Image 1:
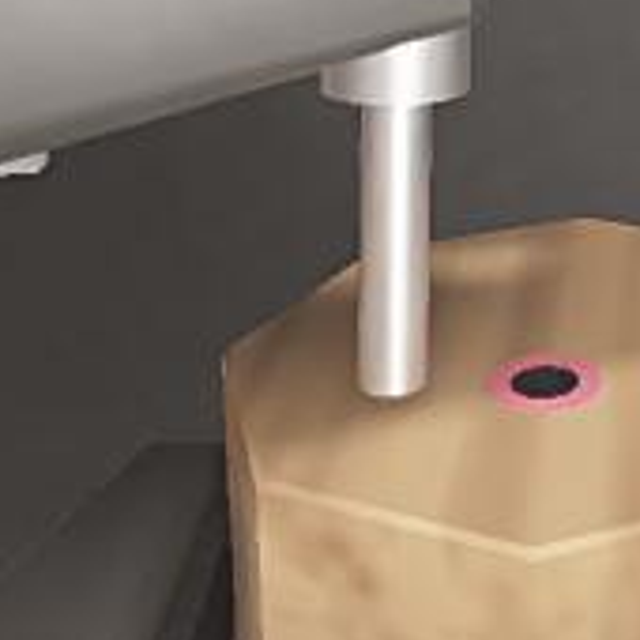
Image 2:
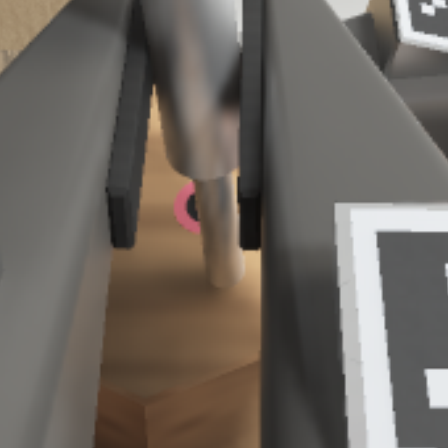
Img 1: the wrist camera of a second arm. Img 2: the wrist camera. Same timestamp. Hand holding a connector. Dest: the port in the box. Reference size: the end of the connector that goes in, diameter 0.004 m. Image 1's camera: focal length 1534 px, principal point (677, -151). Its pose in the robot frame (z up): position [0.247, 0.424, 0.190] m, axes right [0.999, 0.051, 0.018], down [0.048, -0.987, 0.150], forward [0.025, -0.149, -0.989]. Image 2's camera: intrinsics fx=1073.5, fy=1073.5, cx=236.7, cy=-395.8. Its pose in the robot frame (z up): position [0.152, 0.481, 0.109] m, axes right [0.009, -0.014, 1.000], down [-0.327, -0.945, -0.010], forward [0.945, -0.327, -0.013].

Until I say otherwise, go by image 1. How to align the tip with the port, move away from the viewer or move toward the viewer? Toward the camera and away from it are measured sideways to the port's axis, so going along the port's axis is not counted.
away
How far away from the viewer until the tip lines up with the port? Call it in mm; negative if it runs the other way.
+1.5
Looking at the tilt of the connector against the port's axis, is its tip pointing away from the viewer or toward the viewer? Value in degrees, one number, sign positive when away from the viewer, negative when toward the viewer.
-4
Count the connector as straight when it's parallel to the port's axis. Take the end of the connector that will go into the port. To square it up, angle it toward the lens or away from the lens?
Away from the lens
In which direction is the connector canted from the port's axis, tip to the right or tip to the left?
left
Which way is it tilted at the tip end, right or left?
left
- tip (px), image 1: (392, 390)
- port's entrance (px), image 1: (544, 382)
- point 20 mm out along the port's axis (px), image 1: (540, 62)
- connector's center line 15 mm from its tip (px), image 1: (395, 139)
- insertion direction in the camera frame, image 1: [0.00, 0.99, 0.15]
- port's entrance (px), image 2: (204, 205)
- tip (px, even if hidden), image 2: (226, 274)
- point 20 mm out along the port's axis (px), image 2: (199, 69)
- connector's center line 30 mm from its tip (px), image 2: (194, 46)
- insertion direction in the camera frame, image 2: [0.02, 0.93, 0.37]
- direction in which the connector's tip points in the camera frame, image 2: [0.10, 0.93, 0.35]
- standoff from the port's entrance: 0.9 mm
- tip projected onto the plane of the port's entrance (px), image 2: (226, 280)
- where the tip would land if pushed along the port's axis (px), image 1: (392, 405)
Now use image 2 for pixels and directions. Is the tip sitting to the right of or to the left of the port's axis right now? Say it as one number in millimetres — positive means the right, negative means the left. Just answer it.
+2.1
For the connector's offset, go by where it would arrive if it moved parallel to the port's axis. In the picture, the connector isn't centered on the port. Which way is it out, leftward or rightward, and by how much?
Rightward, 2.1 mm
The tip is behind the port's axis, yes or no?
no
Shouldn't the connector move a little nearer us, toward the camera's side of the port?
No
